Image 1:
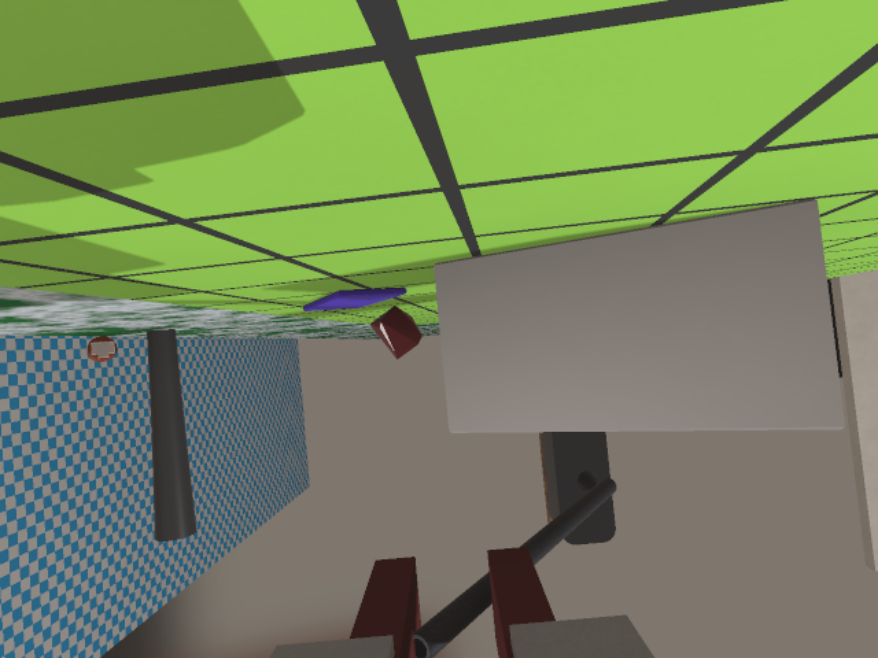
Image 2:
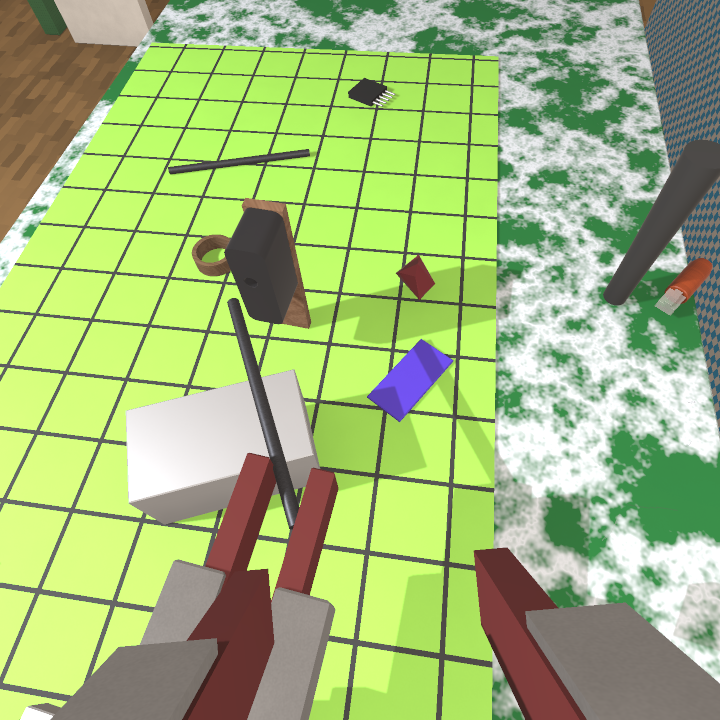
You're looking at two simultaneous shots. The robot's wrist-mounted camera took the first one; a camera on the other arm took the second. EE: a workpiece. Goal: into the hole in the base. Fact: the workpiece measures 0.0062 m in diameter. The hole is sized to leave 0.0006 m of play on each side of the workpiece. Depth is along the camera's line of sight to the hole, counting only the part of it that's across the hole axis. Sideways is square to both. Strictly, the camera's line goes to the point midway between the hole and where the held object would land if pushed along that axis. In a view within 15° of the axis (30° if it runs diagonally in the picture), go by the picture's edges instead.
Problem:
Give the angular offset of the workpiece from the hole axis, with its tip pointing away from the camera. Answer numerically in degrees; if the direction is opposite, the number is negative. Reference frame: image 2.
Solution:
19

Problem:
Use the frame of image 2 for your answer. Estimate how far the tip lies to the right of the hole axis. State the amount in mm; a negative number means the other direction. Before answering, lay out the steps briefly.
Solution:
Tip at (233, 301), hole at (250, 282)
Gap along the axis ≈ 13.6 mm
Pushed straight in, it lands at (242, 281)
Its miss has a component of 8.1 px to the left
Scale that way ≈ 1.94 px/mm
Offset = 8.1 / 1.94 = 4.2 mm
Final answer: -4.2

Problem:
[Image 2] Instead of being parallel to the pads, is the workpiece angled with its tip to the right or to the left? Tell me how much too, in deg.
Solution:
34° left

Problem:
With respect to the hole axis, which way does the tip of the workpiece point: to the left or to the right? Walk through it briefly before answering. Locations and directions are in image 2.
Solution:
Tip at (233, 301)
50 mm back along its center line: (255, 379)
If it were straight, that would be at (195, 385)
The difference has a component of 52.0 px to the right
At about 2.17 px/mm, that's 52.0 / 2.17 = 24.0 mm
Its tail end leans asin(24.0 / 50) = 29° that way, so its tip points to the left
Final answer: left

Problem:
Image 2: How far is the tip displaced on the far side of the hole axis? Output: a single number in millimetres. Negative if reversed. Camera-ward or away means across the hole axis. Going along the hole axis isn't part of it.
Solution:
2.8
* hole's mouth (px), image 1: (587, 480)
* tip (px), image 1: (608, 485)
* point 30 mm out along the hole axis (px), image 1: (607, 499)
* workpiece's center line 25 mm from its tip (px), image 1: (584, 506)
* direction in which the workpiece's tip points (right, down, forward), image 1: [0.56, -0.05, 0.83]
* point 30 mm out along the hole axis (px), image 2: (230, 328)
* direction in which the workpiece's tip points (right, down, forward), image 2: [-0.34, -0.79, 0.51]
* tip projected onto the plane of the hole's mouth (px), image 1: (599, 477)

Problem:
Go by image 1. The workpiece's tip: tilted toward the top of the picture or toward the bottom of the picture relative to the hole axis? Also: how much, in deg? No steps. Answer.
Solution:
5° up

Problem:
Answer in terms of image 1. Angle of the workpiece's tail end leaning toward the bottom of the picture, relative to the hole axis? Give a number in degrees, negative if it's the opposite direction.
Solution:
5
